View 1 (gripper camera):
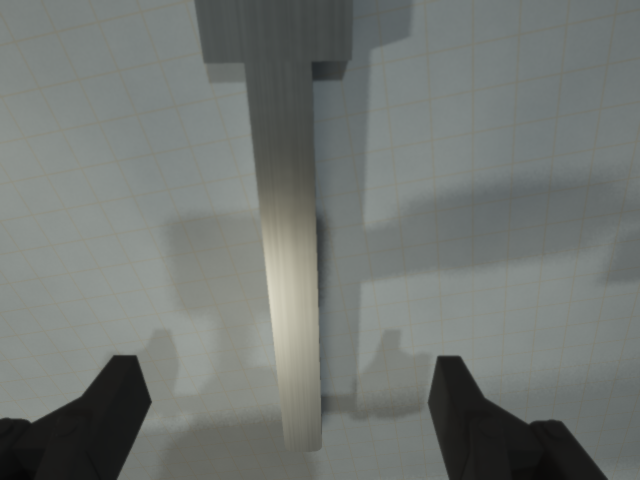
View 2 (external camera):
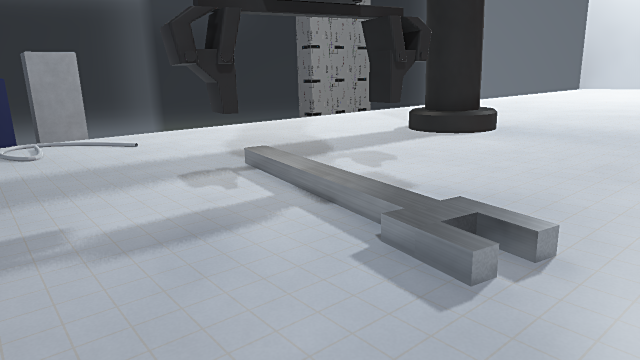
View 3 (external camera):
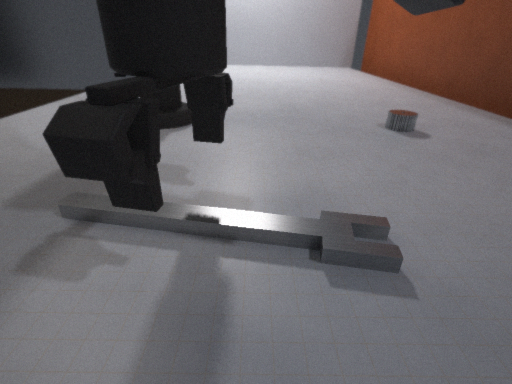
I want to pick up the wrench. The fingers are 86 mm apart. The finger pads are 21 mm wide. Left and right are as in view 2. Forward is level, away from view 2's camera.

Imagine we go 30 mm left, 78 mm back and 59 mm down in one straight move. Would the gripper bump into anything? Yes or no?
Yes
